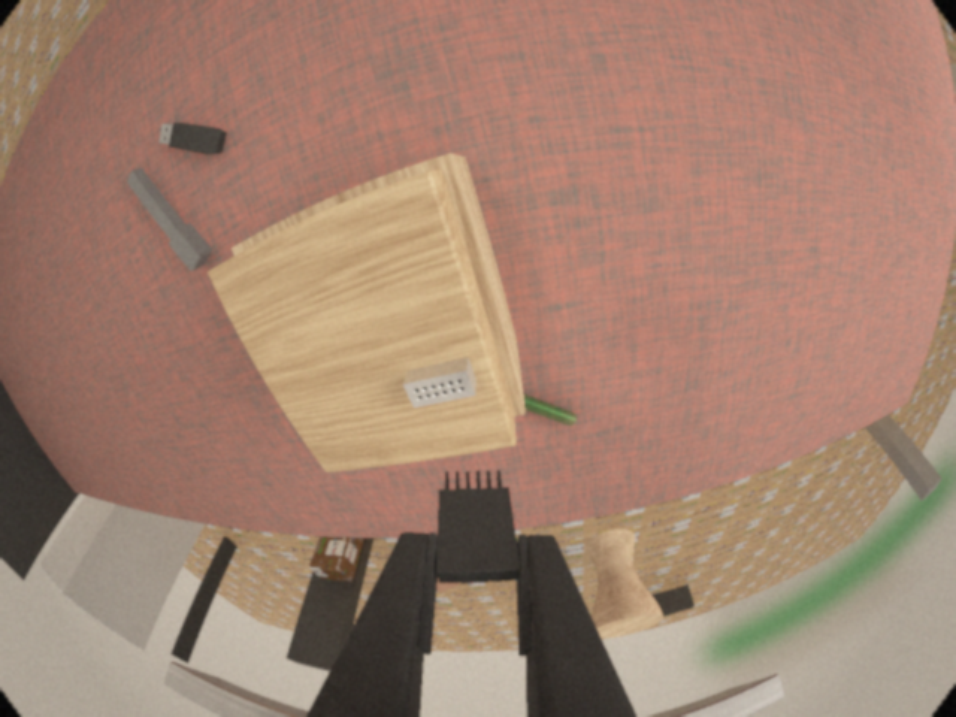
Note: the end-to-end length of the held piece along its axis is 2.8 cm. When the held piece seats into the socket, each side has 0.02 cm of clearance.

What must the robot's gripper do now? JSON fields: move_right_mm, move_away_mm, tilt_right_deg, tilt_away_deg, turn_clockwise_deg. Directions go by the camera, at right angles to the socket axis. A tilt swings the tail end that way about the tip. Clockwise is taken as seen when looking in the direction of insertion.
{"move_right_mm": -11.6, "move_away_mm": -8.8, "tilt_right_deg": -5, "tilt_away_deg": 0, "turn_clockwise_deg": -16}
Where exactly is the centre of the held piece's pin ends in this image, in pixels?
(472, 475)
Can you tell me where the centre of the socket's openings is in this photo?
(439, 390)
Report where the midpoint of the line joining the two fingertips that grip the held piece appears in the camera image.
(477, 542)
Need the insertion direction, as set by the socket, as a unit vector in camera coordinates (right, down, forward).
[0.04, -0.51, 0.86]
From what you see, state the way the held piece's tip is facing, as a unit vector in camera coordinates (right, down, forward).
[-0.05, -0.53, 0.85]
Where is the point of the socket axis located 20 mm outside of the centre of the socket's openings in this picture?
(428, 439)
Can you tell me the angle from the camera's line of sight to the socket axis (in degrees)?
37
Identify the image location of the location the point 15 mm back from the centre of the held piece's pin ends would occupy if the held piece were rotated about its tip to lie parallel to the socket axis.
(469, 525)
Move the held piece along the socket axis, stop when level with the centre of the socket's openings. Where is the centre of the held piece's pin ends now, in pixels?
(476, 418)
